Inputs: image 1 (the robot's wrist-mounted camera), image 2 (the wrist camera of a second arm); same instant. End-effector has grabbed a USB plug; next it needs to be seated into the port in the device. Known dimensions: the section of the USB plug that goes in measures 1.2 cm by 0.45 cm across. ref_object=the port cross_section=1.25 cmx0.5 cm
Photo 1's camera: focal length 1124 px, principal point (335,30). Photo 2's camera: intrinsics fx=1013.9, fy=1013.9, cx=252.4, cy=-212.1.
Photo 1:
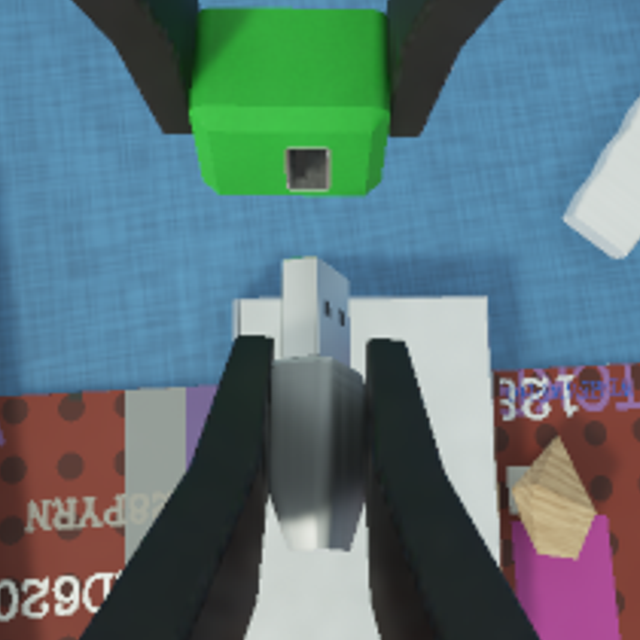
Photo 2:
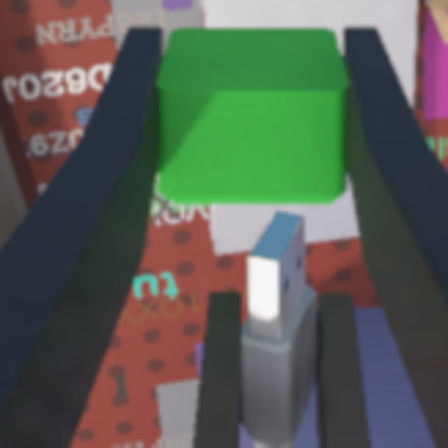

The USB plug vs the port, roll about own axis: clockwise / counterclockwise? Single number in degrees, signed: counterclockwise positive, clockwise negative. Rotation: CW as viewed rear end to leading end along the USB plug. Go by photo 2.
21
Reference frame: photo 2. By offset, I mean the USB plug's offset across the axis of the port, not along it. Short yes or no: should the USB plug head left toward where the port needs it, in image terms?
Yes
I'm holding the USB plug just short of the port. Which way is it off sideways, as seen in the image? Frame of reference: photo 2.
Right.
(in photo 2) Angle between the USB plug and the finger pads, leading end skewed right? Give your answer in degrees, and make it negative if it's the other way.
-2
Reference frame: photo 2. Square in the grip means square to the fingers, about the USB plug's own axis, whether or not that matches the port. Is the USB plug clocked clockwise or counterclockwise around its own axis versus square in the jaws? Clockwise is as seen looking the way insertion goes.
Counterclockwise
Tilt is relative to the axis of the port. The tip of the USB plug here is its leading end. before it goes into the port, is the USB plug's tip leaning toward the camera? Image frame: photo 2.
yes
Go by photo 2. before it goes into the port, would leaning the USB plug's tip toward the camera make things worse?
yes
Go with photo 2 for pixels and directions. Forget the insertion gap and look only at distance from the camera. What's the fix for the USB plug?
Move it toward the camera.
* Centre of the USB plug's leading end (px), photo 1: (316,269)
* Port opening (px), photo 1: (308,169)
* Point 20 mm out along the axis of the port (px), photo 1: (305,325)
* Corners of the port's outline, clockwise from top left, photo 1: (287,148), (328,149), (327,189), (289,188)
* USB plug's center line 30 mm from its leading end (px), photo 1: (319,532)
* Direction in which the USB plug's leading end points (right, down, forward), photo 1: [-0.02, -0.89, 0.46]
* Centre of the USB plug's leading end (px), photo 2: (277,234)
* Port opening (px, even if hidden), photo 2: (268,166)
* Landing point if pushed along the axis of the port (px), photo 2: (277,154)
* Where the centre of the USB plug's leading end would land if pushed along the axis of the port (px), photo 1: (317,181)
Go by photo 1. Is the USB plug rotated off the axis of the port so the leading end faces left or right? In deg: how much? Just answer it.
Left, 1 degree
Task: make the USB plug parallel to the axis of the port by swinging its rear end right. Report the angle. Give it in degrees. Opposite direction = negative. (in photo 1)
-1
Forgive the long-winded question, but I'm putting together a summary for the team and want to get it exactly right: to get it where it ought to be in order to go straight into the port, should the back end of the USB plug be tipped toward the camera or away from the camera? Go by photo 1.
Toward
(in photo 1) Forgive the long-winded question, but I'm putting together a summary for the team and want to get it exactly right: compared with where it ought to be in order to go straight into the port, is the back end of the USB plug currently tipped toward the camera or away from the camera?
Away
